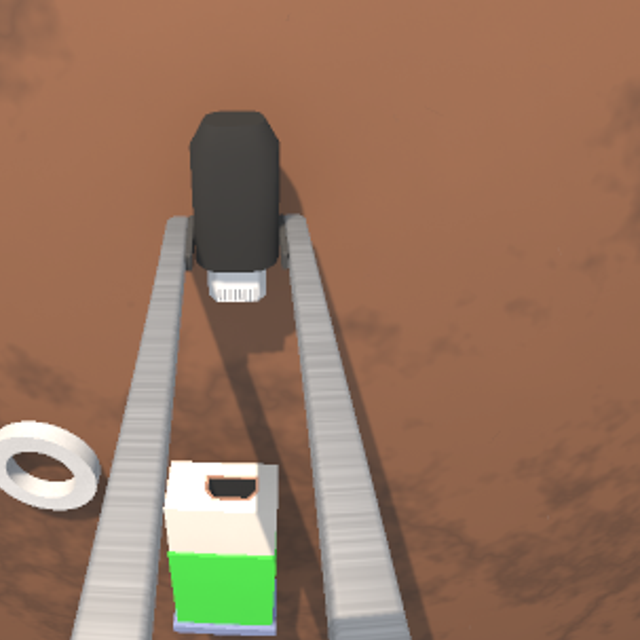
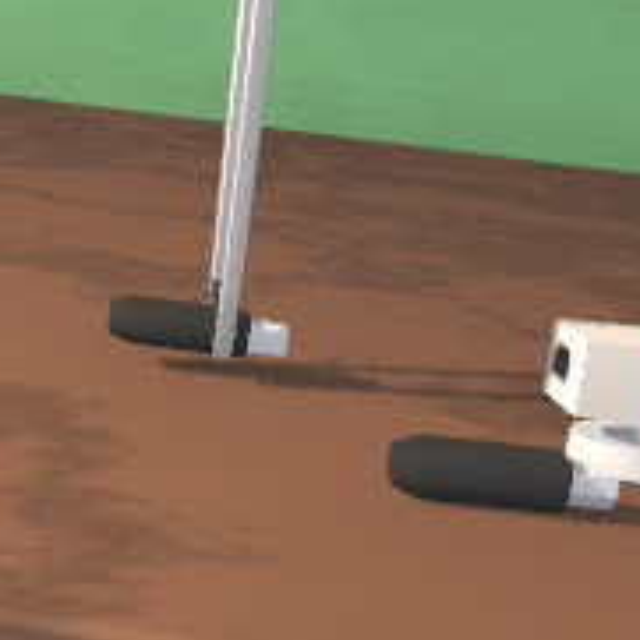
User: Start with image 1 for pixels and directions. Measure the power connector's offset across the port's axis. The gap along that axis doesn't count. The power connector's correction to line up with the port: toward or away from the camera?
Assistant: Toward
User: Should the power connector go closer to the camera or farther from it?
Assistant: Closer
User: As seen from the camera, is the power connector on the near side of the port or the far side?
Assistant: far
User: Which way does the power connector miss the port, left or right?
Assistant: right
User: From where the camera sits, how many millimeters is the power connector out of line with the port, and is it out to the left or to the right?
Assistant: 3 mm, to the right
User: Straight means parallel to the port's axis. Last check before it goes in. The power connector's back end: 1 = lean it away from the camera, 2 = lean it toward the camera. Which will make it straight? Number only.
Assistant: 1
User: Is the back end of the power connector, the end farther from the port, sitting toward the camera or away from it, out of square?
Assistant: Toward the camera
